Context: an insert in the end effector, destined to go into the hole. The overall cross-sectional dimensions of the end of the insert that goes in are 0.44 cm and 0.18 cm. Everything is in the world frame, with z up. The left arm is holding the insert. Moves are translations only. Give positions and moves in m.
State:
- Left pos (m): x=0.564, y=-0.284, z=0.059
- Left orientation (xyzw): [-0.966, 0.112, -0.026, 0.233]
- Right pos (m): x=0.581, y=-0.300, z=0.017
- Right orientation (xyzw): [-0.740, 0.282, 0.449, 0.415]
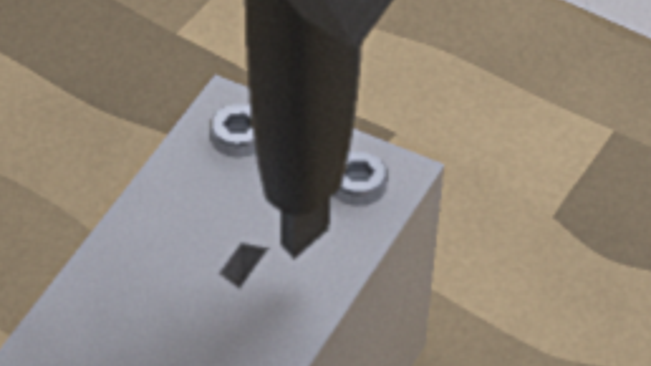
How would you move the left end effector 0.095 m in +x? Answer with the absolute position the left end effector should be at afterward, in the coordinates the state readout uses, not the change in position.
x=0.659, y=-0.284, z=0.059
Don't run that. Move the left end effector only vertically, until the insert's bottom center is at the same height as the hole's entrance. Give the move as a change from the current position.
x=0.000, y=0.000, z=-0.006
